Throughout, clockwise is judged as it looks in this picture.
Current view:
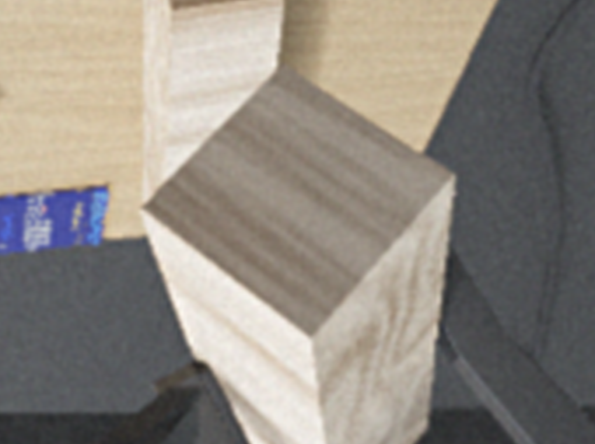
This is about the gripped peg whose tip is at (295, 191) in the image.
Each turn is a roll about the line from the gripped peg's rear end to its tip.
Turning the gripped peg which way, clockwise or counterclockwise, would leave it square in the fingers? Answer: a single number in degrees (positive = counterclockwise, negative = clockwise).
-20

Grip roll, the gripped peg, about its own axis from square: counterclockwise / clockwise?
Counterclockwise
